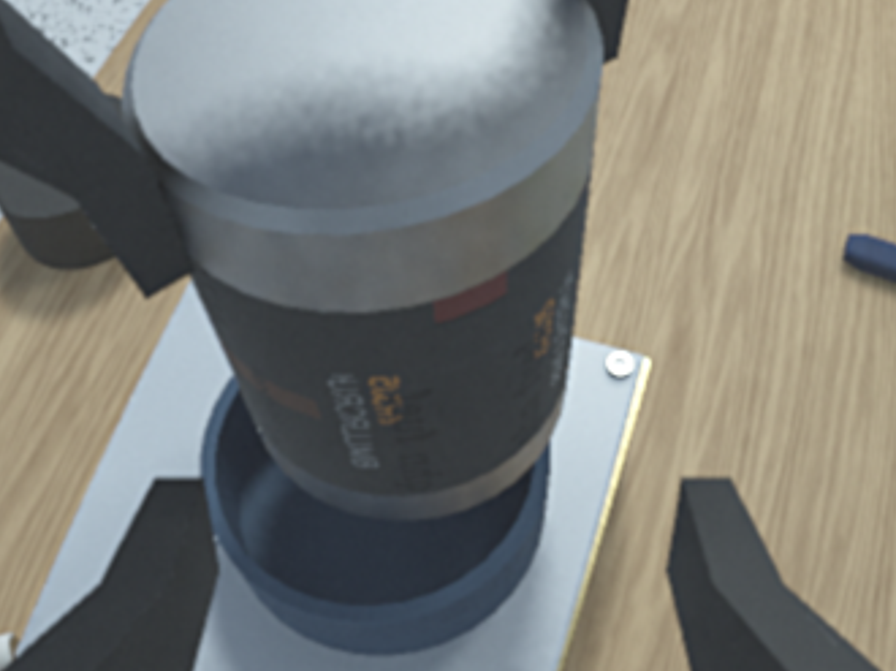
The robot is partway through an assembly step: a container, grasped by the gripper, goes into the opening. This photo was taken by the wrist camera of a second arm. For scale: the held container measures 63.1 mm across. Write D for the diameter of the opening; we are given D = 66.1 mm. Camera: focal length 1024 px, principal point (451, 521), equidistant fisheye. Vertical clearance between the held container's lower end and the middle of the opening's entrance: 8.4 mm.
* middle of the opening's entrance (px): (372, 449)
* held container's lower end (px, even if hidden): (408, 377)
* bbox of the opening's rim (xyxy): [214, 314, 534, 605]
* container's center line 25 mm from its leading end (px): (397, 308)
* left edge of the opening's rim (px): (215, 483)
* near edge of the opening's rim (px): (402, 602)
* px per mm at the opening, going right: 4.9
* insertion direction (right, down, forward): [0.04, 0.37, 0.93]
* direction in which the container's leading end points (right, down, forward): [0.04, 0.37, 0.93]
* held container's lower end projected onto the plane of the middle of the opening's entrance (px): (411, 397)
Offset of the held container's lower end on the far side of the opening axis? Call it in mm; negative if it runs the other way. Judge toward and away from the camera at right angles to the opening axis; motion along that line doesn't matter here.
9.9
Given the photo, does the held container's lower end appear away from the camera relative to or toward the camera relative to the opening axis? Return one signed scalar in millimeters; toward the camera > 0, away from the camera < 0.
-9.9
